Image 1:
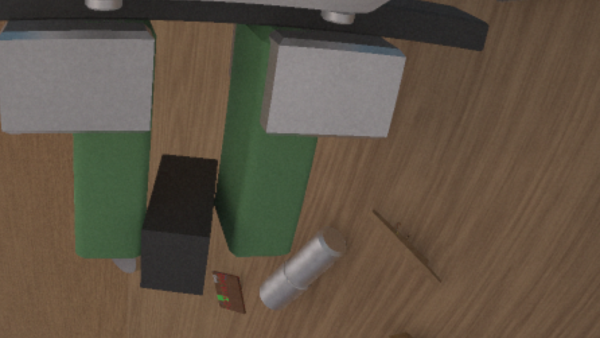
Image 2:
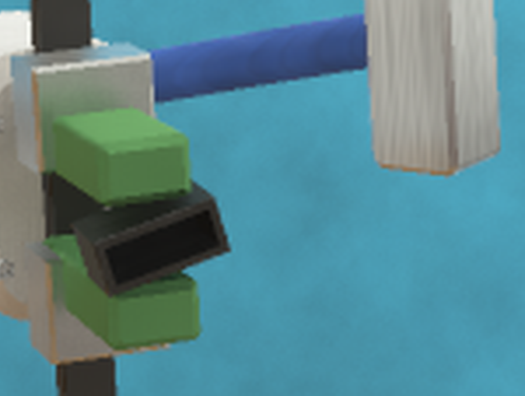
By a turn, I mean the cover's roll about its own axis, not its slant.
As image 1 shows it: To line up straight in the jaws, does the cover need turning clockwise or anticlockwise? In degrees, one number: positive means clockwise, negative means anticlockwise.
-14.2
